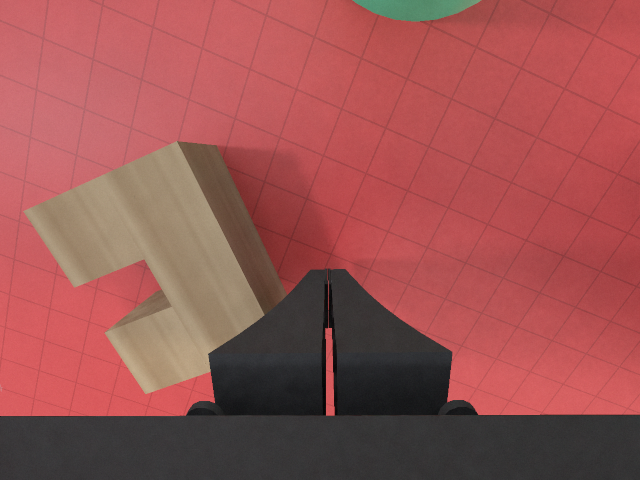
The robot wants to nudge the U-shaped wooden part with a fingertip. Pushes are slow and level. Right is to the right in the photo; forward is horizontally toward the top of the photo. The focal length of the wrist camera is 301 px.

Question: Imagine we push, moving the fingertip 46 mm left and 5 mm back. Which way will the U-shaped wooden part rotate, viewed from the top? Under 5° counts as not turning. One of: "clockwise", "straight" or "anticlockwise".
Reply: clockwise

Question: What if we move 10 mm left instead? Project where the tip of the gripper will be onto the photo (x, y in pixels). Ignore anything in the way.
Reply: (303, 288)

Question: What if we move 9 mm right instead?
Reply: (349, 288)
